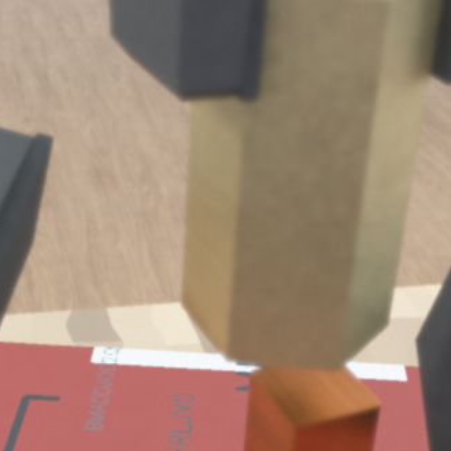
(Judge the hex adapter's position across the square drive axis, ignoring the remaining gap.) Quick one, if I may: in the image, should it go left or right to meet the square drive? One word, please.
right
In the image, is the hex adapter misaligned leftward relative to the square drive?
Yes
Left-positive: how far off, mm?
4.7 mm
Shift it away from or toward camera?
Toward
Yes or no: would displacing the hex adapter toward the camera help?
Yes
